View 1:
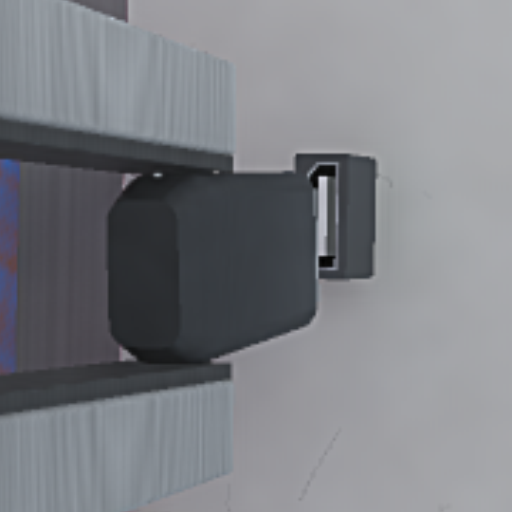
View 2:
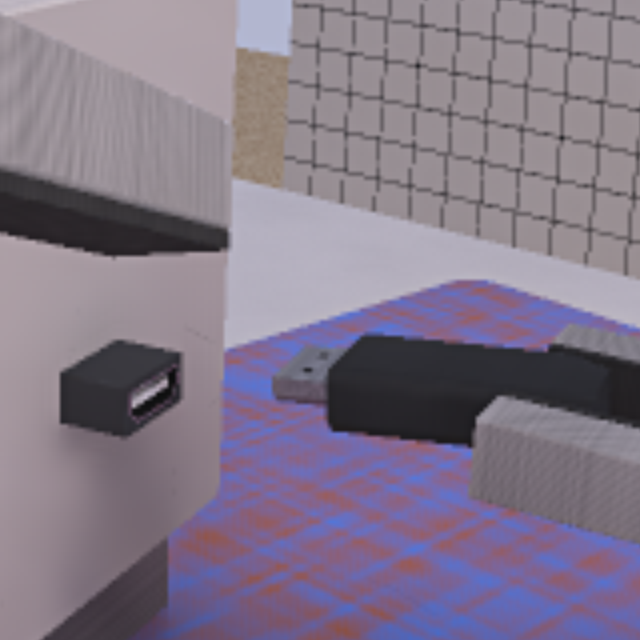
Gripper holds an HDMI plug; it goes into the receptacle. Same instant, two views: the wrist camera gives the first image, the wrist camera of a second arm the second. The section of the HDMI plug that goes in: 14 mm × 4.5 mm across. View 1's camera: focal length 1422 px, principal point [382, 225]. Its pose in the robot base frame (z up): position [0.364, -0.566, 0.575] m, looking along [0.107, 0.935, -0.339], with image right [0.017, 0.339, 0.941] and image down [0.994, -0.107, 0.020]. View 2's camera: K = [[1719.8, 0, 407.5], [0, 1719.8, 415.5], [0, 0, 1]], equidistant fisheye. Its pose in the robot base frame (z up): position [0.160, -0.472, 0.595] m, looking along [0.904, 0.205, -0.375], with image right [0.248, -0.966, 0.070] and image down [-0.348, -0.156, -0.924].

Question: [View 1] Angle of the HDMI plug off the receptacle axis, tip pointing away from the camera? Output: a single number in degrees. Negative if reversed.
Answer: 4
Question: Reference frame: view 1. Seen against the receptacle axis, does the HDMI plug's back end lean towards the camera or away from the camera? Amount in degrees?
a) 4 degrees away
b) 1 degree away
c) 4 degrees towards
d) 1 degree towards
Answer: c
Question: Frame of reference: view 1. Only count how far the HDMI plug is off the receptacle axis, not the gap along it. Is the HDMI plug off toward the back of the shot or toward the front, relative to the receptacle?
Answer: Toward the front
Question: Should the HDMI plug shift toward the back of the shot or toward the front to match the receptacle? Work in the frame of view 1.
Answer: Toward the back
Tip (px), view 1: [302, 245]
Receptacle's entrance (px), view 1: [320, 216]
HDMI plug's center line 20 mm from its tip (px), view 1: [244, 256]
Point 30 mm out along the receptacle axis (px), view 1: [225, 212]
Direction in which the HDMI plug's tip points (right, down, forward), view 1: [0.27, -0.05, 0.96]
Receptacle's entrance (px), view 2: [154, 394]
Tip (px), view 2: [288, 374]
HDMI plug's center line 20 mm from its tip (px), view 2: [419, 388]
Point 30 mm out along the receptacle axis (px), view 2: [336, 434]
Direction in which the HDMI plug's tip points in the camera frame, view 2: [-0.95, -0.11, 0.29]
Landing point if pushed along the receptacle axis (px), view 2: [167, 349]
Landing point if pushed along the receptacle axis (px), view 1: [359, 245]
